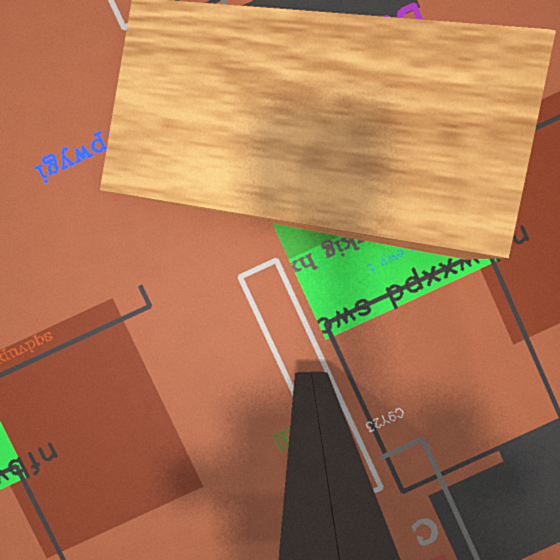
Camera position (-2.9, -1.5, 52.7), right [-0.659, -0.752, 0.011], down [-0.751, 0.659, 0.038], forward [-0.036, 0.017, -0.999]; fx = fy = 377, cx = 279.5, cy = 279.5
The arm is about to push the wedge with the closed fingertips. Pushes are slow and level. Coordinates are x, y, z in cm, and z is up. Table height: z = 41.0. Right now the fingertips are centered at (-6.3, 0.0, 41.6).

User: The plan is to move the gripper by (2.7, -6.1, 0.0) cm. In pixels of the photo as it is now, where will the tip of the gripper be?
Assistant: (405, 179)

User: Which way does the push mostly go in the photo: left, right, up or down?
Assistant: up

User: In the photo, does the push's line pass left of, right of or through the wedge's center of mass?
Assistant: Right of it

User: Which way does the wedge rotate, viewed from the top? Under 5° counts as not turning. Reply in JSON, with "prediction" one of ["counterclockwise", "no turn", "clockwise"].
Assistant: {"prediction": "counterclockwise"}

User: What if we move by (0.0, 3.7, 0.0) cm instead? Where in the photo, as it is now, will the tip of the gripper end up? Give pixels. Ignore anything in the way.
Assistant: (216, 464)

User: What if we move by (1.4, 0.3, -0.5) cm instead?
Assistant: (273, 351)
